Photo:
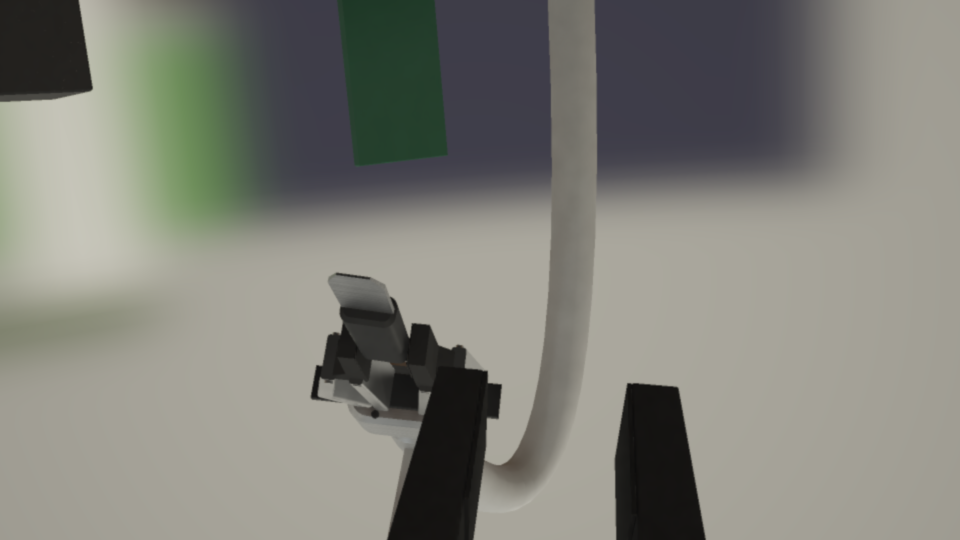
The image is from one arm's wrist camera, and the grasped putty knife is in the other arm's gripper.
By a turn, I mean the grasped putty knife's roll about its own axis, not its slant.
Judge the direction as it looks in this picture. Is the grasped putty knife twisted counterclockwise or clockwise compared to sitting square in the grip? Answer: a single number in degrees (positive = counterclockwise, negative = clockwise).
-2
